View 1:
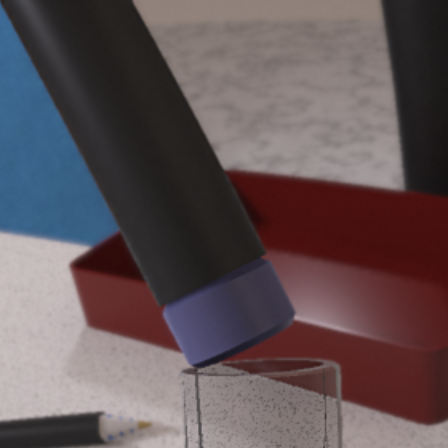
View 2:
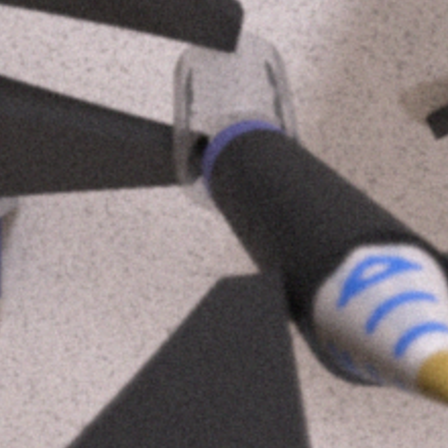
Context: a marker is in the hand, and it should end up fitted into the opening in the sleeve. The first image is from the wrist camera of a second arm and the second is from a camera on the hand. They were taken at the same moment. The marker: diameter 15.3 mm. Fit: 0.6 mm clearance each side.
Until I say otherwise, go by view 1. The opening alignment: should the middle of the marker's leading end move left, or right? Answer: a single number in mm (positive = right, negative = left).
1.6
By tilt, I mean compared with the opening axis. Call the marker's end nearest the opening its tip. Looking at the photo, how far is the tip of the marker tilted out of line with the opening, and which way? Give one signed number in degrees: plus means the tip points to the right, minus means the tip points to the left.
23°
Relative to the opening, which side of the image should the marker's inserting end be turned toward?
Left
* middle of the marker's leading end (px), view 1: [245, 345]
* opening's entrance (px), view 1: [259, 366]
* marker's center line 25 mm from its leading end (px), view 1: [157, 171]
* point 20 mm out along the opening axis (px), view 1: [249, 209]
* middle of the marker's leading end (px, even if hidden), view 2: [250, 168]
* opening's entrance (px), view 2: [239, 164]
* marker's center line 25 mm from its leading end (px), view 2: [283, 203]
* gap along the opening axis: 2.7 mm
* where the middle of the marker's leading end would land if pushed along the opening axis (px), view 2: [248, 158]
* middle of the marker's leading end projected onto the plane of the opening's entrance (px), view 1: [246, 366]
